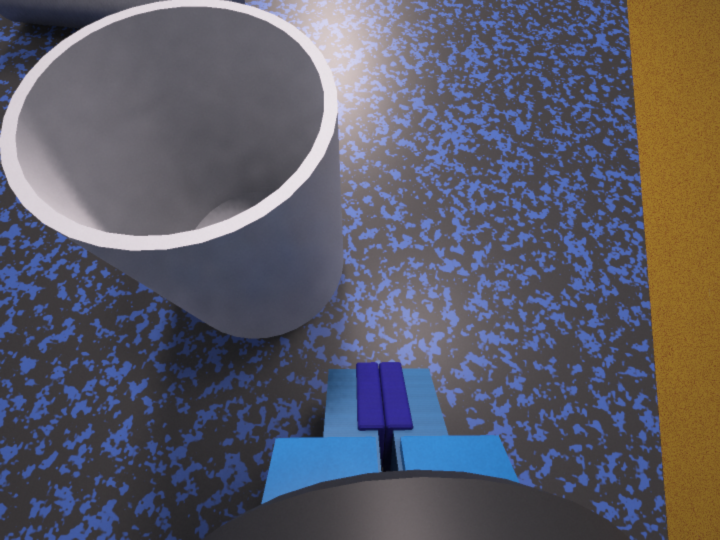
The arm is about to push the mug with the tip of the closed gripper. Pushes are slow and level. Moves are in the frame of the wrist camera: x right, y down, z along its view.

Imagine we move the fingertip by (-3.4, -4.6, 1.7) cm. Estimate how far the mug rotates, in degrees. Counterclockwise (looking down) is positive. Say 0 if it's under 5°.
0
